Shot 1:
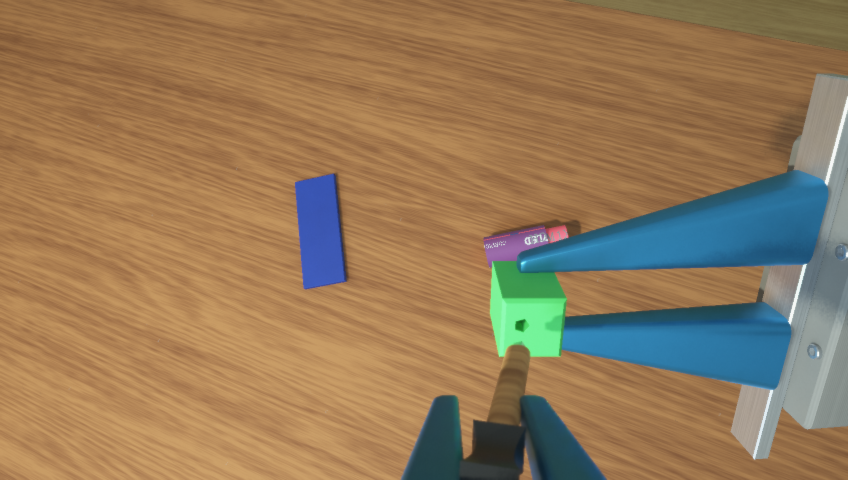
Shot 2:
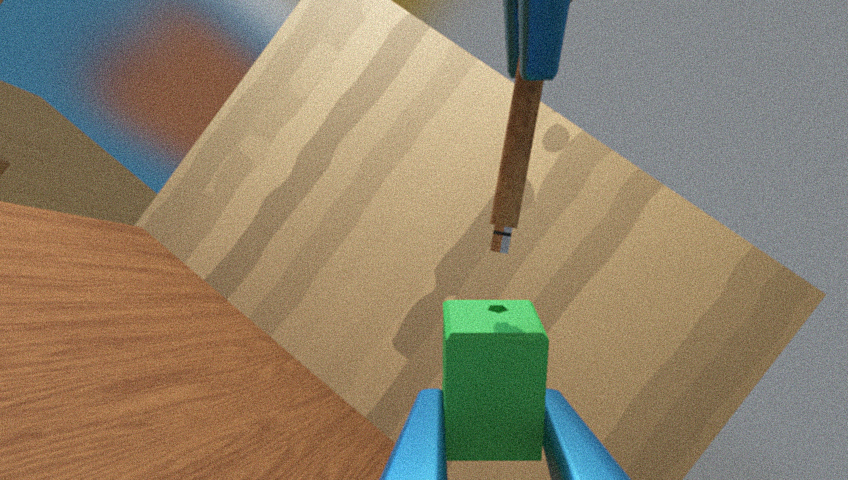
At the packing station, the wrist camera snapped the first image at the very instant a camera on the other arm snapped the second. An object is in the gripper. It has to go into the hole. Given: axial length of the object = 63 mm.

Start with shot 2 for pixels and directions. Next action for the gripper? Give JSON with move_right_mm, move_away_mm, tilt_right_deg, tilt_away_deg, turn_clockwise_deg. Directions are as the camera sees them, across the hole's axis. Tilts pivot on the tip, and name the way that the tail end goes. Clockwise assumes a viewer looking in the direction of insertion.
{"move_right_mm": 0.3, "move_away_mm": -2.3, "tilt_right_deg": -8, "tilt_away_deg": -15, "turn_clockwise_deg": 0}
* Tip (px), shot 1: x=519, y=347
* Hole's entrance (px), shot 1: x=522, y=325
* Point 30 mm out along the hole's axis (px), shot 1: x=541, y=391
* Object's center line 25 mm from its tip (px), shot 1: x=510, y=388
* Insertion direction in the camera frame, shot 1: [0.00, -0.37, 0.93]
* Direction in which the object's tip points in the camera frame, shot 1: [0.23, -0.20, 0.95]
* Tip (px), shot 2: x=498, y=252
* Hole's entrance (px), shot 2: x=497, y=308
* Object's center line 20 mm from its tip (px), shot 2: x=516, y=152
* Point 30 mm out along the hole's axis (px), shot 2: x=503, y=158
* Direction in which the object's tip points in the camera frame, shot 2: [-0.17, 0.98, 0.05]
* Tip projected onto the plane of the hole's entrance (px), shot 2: x=496, y=304
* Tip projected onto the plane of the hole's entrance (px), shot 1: x=513, y=325
